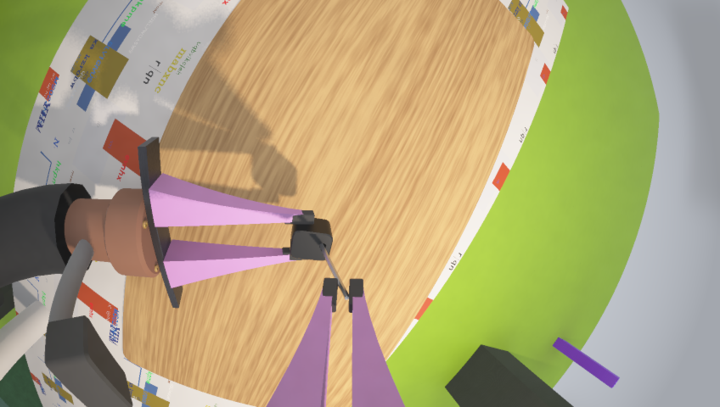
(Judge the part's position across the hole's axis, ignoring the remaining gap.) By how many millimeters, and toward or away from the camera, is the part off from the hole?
2 mm toward the camera.
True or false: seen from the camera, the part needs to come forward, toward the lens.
False
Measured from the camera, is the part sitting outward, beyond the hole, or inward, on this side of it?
Inward
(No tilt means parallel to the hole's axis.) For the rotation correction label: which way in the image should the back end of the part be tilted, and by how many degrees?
Left, 12°
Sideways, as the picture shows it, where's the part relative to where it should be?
Too far left
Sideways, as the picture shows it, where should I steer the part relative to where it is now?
Further right
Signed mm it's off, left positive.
1 mm
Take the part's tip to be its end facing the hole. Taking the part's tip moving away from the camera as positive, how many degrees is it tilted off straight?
-3°
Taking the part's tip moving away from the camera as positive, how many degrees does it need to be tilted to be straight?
3°
